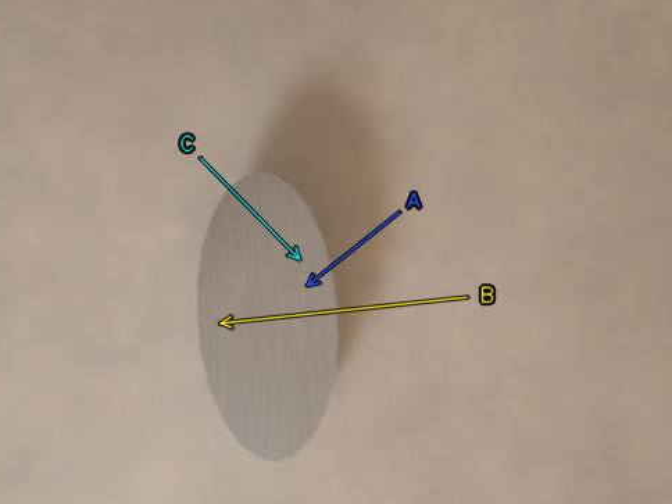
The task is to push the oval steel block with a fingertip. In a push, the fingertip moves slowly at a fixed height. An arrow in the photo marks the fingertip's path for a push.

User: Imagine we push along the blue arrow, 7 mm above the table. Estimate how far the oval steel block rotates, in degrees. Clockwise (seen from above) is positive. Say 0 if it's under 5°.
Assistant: 0
